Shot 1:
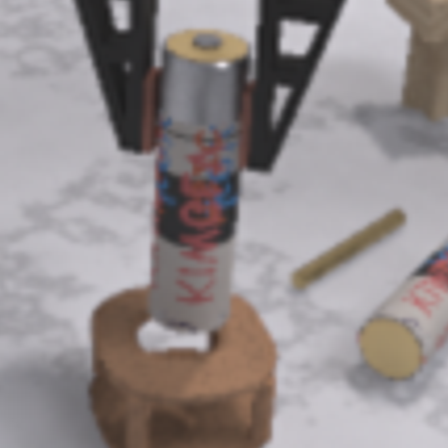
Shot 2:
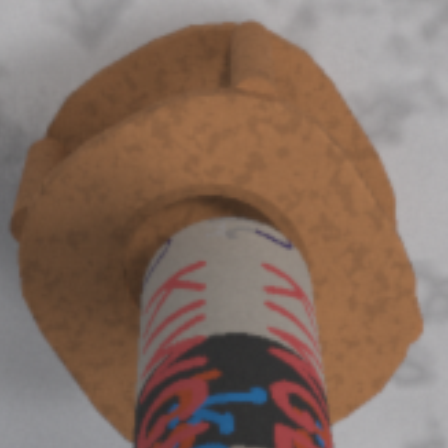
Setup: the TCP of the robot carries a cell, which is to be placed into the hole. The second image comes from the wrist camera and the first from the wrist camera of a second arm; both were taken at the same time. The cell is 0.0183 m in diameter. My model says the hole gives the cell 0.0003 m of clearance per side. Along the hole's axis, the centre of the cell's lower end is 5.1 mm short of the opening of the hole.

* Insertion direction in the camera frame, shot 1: [-0.09, 0.87, 0.48]
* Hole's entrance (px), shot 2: (208, 277)
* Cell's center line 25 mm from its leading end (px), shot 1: (195, 215)
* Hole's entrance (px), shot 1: (178, 330)
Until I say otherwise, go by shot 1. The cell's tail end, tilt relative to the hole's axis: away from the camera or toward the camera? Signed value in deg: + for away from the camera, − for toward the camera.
0
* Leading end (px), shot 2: (227, 292)
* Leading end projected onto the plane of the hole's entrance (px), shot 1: (188, 330)
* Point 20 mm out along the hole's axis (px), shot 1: (182, 256)
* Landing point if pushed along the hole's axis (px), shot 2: (226, 268)
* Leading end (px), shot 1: (189, 311)
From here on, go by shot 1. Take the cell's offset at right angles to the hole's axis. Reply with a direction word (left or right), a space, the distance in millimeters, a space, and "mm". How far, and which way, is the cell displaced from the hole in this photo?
right 2.2 mm
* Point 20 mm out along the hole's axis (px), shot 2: (208, 383)
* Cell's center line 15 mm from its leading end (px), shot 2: (230, 373)
